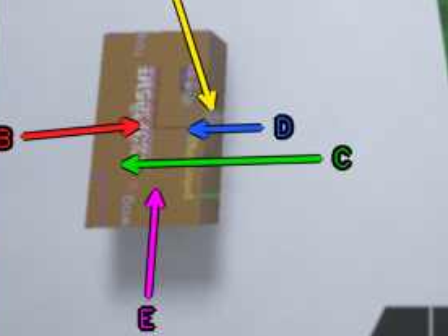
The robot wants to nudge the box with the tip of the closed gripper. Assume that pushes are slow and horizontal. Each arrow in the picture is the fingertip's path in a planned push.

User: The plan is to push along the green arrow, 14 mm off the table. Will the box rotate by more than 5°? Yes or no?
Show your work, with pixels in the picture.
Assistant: The push goes from (319, 158) to (124, 164).
In the picture, it goes mostly left.
The center of mass is at (161, 128).
The push's line passes below the center of mass.
Pushing left, below the center of mass, turns it clockwise.
Answer: Yes
